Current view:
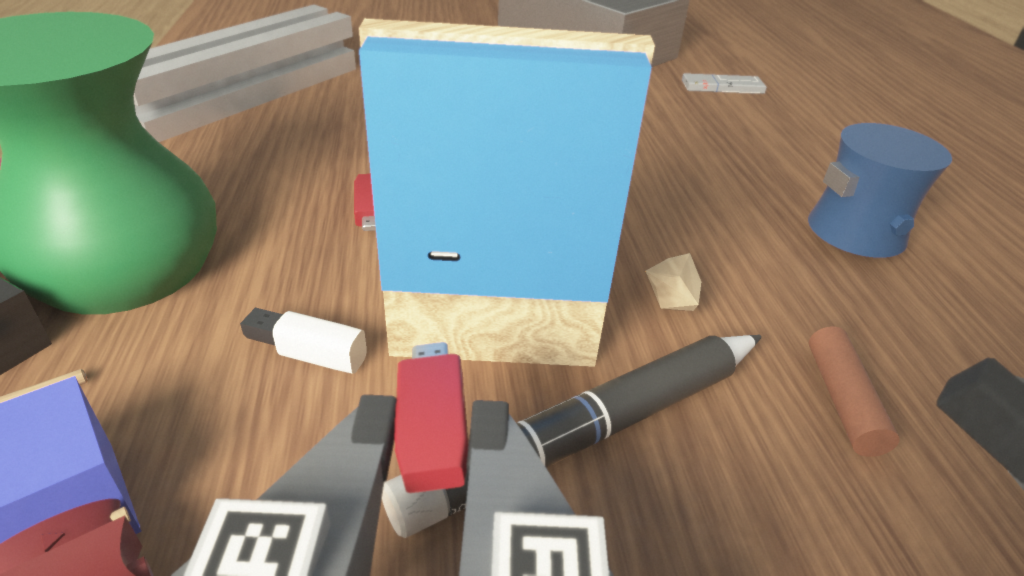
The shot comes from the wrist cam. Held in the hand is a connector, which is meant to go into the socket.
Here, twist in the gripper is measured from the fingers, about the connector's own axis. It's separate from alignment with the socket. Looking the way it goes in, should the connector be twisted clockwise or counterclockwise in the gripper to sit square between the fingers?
It should be twisted clockwise in the gripper.
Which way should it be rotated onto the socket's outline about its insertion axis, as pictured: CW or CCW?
CW
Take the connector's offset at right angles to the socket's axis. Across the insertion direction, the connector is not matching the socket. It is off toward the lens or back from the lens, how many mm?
Back from the lens, 5 mm.
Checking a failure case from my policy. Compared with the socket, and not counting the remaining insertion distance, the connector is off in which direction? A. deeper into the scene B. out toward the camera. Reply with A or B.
A
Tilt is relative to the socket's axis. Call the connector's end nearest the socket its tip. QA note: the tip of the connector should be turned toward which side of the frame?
Right
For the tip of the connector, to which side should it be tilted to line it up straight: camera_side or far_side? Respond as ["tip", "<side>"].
["tip", "camera_side"]
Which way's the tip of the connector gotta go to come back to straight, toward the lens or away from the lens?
Toward
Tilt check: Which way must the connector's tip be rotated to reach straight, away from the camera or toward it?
The tip must be rotated 3.8° toward the camera.
